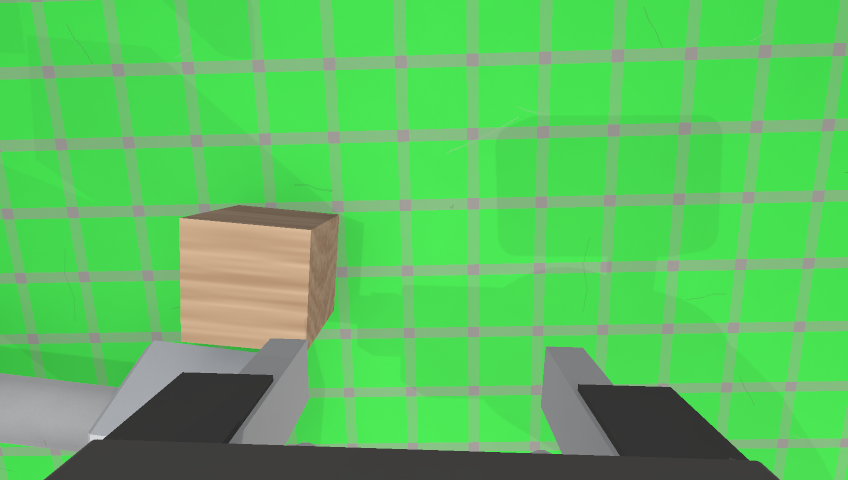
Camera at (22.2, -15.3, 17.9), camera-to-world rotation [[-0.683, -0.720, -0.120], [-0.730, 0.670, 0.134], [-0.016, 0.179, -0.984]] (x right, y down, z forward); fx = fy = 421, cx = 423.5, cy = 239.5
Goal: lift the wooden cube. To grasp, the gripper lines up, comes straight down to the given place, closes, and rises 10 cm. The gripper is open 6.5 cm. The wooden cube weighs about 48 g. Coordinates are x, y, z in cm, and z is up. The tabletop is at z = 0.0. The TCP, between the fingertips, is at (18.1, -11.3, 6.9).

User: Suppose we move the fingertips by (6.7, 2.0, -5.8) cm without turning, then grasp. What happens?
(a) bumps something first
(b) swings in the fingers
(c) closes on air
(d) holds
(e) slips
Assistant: d

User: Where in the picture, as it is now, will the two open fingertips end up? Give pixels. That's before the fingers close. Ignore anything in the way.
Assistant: (198, 216) and (358, 221)
